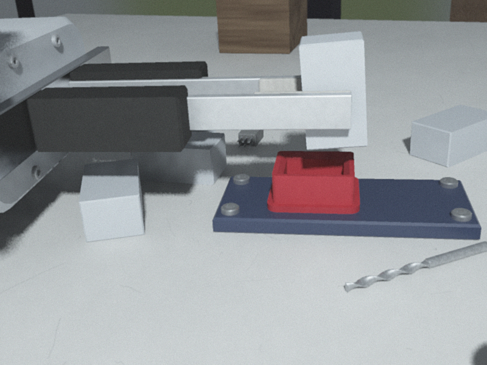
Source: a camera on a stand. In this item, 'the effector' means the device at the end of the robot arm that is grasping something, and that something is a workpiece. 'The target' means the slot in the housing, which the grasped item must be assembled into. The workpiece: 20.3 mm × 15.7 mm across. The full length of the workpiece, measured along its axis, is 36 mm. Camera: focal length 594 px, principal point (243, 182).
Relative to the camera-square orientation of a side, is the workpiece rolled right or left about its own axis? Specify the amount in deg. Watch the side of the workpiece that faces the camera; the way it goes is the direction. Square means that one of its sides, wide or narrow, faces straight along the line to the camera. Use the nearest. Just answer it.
0 degrees

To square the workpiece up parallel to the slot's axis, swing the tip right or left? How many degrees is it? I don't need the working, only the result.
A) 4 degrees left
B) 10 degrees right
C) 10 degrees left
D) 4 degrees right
A

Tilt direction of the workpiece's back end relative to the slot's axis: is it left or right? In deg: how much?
Left, 4 degrees

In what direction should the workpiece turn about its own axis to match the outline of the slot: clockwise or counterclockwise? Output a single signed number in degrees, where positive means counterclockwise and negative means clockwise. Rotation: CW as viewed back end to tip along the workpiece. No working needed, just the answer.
-1

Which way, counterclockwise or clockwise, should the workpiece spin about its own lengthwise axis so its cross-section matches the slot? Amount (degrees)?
Clockwise, 1 degree

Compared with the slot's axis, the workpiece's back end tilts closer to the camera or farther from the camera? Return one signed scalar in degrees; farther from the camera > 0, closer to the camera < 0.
1

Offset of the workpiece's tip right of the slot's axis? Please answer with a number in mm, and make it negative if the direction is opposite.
7.8
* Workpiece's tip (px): (336, 141)
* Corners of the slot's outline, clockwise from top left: (286, 154), (344, 154), (344, 172), (282, 171)
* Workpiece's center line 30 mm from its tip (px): (332, 55)
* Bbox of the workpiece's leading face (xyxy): [308, 132, 365, 150]
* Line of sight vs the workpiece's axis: 70 degrees
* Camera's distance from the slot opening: 21.4 cm
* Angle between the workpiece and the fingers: 86 degrees
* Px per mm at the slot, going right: 2.8

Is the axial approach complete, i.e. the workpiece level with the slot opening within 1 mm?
No
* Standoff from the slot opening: 8.4 mm
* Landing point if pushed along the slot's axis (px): (336, 163)
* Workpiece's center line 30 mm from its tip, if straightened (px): (338, 55)
